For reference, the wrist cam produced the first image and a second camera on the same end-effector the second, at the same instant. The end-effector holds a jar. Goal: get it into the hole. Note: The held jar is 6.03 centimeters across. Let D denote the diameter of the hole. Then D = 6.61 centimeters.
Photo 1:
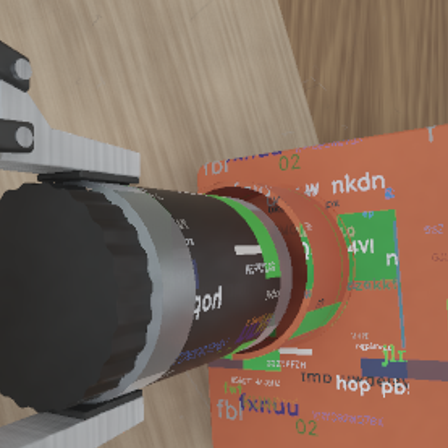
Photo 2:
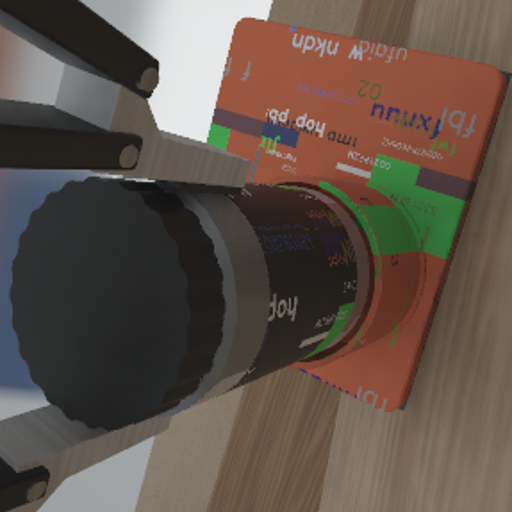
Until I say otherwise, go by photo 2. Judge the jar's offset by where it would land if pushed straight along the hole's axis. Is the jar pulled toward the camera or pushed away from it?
pulled

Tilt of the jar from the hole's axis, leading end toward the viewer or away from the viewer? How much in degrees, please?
Away, 0.1 degrees
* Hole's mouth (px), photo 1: (230, 269)
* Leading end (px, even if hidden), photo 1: (224, 273)
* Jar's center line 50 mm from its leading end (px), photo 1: (142, 283)
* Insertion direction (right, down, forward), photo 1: [0.50, 0.01, 0.87]
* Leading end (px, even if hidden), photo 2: (294, 270)
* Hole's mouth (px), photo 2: (291, 272)
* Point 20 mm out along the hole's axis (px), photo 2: (261, 277)
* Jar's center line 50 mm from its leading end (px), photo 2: (208, 284)
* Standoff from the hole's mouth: 1 mm
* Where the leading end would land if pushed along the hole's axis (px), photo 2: (296, 270)
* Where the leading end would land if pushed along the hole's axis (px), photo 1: (226, 273)
